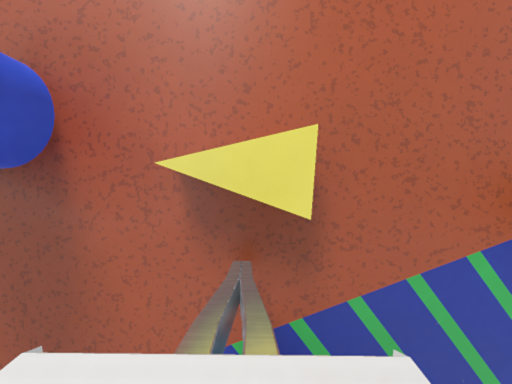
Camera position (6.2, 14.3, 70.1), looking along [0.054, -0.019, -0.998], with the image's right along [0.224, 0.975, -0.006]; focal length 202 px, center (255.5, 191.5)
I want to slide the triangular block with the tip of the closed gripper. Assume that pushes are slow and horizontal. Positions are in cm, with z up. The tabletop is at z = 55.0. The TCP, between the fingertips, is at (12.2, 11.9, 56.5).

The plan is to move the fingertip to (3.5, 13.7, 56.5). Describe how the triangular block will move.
It slides, and turns clockwise by about 45° (seen from above).

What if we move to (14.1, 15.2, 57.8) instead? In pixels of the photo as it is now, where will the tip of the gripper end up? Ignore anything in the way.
(299, 300)

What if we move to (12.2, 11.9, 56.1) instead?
(242, 269)
